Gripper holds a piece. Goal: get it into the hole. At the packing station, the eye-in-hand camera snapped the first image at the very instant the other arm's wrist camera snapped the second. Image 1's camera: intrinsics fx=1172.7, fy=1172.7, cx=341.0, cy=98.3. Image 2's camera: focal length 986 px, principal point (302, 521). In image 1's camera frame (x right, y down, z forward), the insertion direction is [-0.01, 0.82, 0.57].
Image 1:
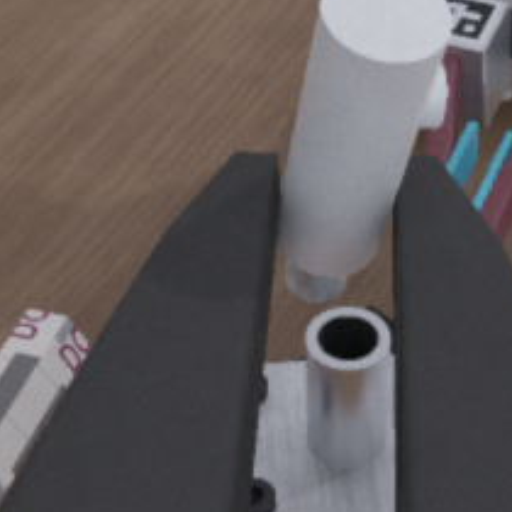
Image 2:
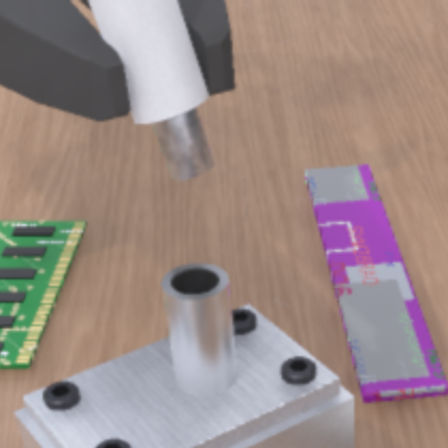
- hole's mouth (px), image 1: (348, 337)
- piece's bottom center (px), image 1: (315, 277)
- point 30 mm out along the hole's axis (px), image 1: (351, 161)
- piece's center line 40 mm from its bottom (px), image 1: (373, 63)
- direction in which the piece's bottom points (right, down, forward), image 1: [-0.16, 0.64, 0.76]
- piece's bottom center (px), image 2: (193, 171)
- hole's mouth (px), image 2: (195, 281)
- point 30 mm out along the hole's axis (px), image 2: (173, 105)
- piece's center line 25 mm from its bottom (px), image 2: (135, 8)
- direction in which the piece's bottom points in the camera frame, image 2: [0.28, 0.77, 0.57]
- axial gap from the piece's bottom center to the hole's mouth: 16.3 mm
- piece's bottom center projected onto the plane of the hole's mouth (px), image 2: (203, 259)
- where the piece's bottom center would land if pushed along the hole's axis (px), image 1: (315, 368)

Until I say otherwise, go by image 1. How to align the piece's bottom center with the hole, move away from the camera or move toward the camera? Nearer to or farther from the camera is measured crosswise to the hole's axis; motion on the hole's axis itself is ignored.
away

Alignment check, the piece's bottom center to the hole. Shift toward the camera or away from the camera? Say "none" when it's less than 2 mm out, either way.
away

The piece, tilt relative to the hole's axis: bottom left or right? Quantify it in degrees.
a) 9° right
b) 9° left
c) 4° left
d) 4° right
b

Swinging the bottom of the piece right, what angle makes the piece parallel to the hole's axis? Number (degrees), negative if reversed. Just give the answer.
9

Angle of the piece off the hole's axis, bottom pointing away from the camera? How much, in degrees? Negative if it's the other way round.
15

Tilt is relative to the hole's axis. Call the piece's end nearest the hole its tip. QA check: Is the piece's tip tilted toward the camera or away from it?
The tip is tilted 15° away from the camera.
